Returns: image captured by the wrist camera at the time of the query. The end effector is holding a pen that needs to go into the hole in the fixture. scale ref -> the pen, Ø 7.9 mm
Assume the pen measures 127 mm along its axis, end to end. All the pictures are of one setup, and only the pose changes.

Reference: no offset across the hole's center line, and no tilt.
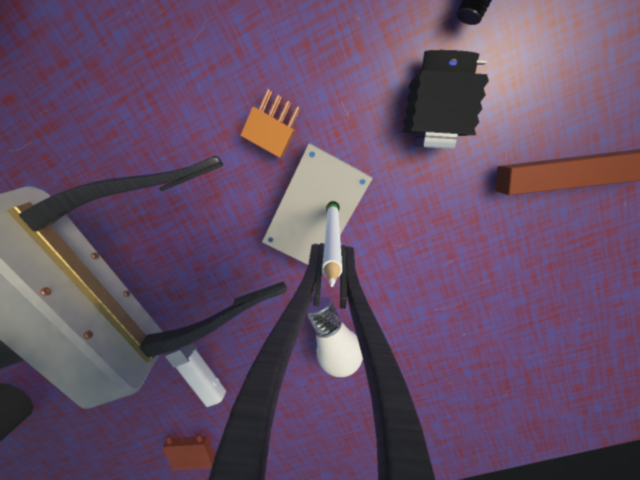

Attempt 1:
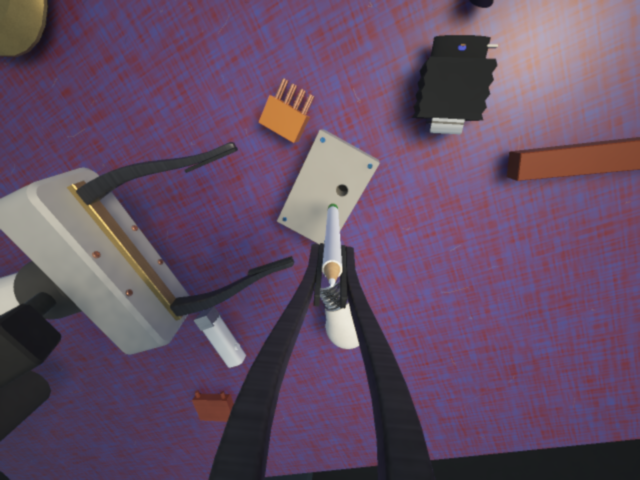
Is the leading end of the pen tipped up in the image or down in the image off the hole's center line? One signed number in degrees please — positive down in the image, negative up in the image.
+3

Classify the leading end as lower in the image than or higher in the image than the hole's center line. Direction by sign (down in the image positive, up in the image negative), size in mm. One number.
+9

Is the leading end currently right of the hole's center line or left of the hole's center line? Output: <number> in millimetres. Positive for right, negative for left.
-5

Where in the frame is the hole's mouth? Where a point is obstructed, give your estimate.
[341, 190]

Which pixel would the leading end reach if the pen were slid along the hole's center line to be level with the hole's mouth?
[335, 201]

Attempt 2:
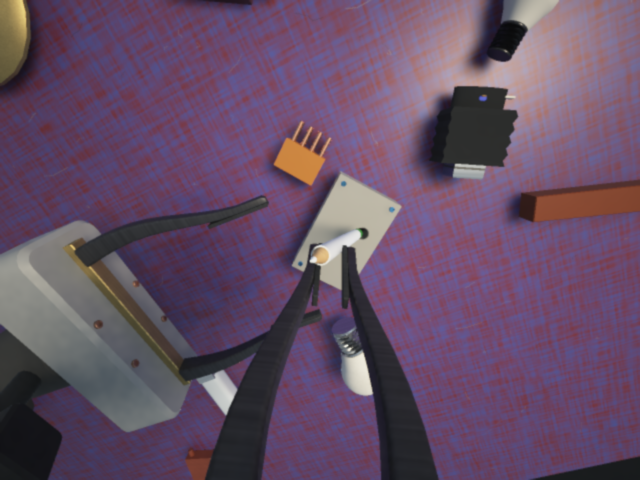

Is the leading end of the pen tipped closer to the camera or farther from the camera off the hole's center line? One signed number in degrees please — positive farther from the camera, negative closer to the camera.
+16

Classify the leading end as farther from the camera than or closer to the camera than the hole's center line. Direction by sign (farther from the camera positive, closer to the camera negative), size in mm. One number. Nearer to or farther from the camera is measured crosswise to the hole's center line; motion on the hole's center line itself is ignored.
-3

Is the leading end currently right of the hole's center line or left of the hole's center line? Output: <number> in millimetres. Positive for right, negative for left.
-3

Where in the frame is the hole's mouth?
[362, 233]

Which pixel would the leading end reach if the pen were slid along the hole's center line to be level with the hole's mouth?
[356, 231]

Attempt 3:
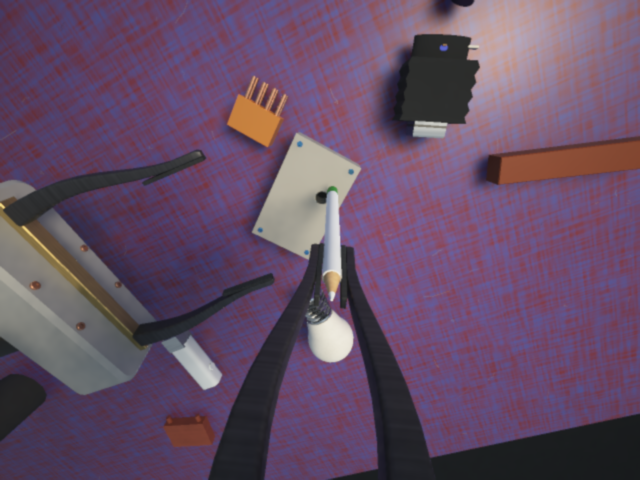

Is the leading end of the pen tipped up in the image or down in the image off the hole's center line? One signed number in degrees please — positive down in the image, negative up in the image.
-5

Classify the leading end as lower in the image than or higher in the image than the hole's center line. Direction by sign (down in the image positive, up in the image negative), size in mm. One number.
-7

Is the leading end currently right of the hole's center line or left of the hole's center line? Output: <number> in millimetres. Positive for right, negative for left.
+8

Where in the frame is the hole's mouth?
[321, 198]

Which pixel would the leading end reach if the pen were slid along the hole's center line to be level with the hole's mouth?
[332, 189]

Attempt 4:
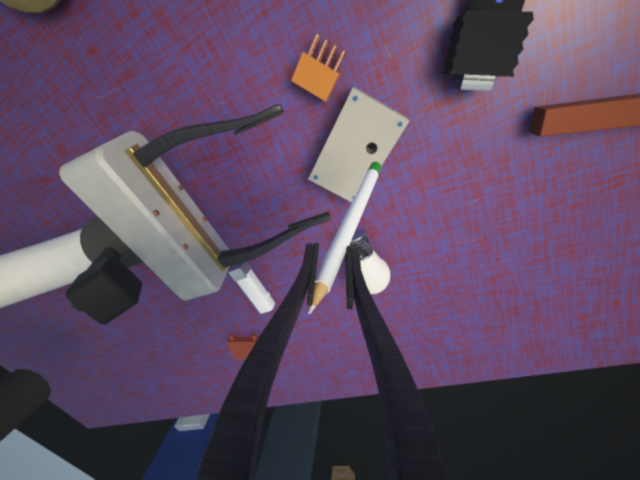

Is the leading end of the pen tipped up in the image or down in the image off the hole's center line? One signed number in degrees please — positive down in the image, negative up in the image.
-11

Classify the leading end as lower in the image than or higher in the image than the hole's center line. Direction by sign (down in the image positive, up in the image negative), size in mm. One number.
-1

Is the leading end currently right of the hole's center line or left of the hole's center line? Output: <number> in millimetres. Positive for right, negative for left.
+3

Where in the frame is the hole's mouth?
[371, 148]

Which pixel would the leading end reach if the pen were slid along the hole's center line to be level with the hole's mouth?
[374, 147]

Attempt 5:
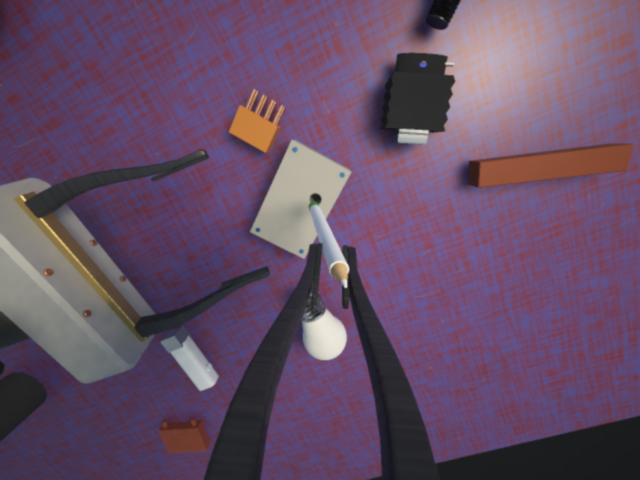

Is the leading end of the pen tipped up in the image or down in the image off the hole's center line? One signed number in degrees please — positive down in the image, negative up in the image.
-1

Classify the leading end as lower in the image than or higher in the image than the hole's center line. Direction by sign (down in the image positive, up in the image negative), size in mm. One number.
+2

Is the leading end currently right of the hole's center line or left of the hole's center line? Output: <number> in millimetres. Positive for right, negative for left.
0

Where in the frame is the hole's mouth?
[315, 199]

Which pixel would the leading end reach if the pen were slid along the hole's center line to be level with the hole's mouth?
[315, 201]

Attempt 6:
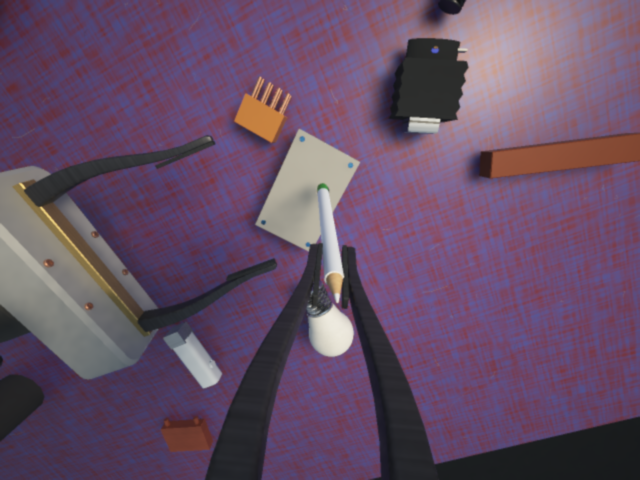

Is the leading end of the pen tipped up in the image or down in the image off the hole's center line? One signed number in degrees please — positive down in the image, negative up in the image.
-10

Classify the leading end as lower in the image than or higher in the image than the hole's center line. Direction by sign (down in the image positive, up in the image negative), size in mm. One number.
-5

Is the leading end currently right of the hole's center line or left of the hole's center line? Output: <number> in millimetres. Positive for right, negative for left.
0

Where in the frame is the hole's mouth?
[322, 190]

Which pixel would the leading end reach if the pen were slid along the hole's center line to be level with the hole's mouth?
[323, 184]
